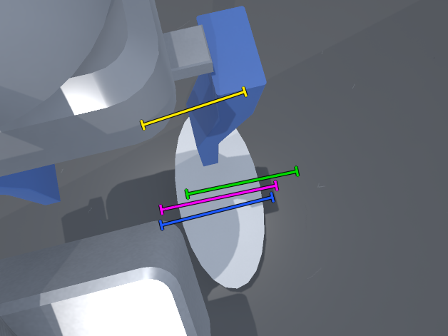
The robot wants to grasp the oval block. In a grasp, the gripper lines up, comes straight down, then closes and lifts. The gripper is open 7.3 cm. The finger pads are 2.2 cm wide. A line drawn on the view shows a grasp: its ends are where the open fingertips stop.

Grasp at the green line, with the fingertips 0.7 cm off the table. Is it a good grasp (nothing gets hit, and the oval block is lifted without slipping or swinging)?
No
